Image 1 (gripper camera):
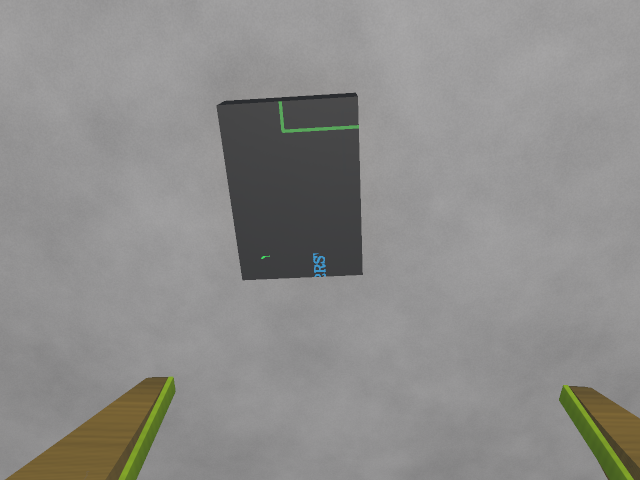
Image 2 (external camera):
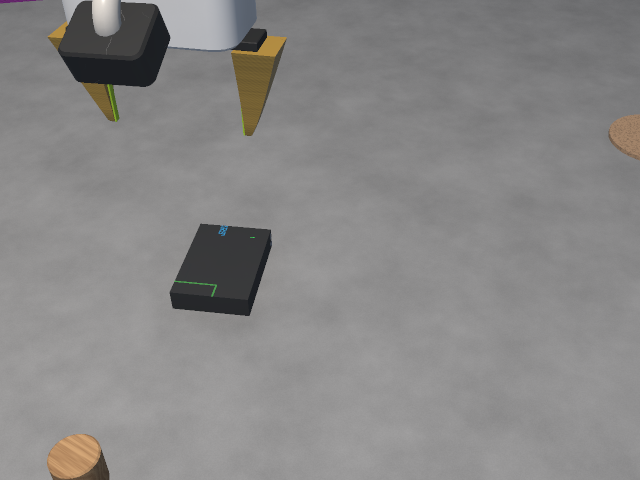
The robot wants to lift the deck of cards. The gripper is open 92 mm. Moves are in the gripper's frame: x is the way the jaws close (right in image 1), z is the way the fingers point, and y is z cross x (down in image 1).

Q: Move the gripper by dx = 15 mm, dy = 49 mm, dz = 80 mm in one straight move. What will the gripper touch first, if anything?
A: Nothing

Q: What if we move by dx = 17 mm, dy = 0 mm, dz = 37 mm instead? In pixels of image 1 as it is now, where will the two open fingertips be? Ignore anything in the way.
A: (265, 304) and (559, 309)

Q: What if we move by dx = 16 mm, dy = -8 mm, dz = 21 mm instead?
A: (254, 310) and (591, 316)

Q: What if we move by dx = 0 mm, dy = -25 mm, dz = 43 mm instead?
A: (209, 223) and (511, 228)

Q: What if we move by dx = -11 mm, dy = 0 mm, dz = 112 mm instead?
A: (227, 218) and (423, 221)

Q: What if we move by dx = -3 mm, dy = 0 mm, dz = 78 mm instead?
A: (230, 248) and (460, 252)

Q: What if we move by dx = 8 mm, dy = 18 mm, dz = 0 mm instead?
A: (216, 439) and (578, 447)

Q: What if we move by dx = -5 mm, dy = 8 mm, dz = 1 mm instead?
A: (160, 406) and (530, 414)

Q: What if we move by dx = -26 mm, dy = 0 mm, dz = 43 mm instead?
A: (138, 291) and (419, 297)
